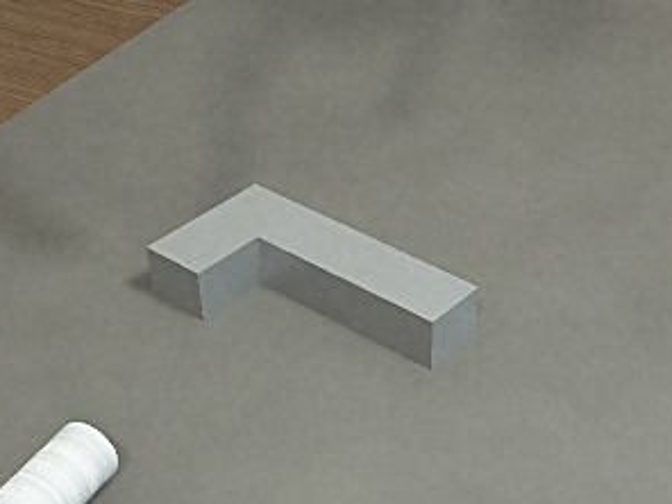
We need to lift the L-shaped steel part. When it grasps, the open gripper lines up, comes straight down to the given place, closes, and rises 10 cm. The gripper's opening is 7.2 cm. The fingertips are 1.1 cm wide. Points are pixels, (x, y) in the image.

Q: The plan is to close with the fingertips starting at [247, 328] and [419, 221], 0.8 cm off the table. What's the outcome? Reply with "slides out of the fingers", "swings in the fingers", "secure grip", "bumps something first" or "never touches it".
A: secure grip
